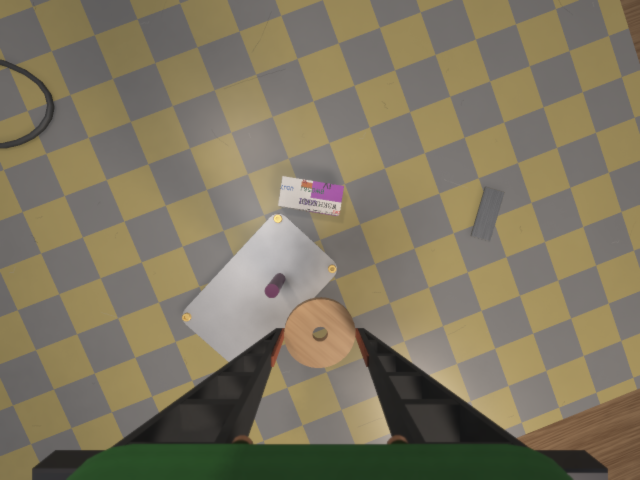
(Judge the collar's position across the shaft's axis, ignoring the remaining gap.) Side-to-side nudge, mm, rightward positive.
-34.6 mm
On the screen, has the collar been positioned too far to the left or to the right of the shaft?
It has been positioned too far to the right.
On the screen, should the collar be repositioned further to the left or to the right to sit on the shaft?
It should be repositioned further to the left.
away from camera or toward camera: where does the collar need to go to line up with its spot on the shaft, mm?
toward camera, 18.5 mm
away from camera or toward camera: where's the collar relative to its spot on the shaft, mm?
away from camera, 18.5 mm
